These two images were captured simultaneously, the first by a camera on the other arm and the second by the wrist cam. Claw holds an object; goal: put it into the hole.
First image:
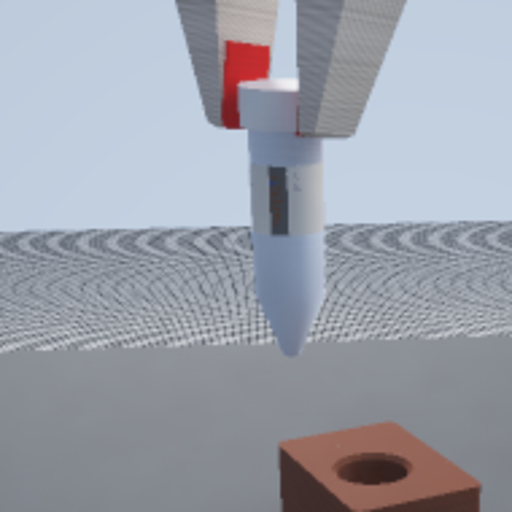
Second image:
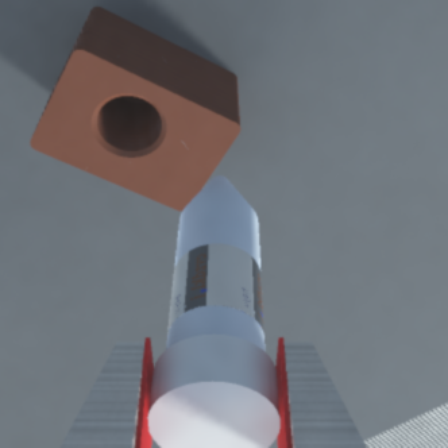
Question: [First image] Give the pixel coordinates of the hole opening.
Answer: (372, 468)
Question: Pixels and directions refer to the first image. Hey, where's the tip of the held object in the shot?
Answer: (292, 353)
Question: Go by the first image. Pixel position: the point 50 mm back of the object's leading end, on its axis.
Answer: (286, 173)
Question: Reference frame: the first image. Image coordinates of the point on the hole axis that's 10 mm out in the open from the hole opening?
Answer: (372, 435)
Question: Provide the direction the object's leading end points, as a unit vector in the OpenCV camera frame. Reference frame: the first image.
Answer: [-0.01, 0.90, 0.44]
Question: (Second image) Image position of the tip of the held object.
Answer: (219, 182)
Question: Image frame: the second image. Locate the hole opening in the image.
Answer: (129, 126)
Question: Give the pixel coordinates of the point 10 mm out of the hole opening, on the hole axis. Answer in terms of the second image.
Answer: (125, 144)
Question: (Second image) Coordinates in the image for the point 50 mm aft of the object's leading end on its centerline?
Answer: (216, 326)
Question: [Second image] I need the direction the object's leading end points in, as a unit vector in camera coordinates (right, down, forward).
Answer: [0.01, -0.52, 0.85]
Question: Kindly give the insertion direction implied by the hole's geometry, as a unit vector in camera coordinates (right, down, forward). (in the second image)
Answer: [-0.01, -0.53, 0.85]
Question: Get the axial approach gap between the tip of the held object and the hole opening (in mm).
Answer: 28.6 mm
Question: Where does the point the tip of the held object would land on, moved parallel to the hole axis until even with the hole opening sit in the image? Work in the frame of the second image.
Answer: (219, 127)
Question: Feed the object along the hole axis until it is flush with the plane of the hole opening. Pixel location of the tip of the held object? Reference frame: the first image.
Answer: (296, 447)
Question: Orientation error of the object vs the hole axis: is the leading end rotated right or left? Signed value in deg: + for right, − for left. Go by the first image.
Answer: -1
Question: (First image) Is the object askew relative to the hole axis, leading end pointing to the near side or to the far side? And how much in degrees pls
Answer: far side, 1°
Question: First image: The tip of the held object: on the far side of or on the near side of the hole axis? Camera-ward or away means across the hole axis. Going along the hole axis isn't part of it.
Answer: far side
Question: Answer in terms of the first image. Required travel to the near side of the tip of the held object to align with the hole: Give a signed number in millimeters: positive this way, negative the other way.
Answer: 16.9
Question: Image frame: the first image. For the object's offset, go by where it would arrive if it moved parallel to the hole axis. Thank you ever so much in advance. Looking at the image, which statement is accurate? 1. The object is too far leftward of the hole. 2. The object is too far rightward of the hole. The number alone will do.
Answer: 1
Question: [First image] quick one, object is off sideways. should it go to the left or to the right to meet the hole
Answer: to the right
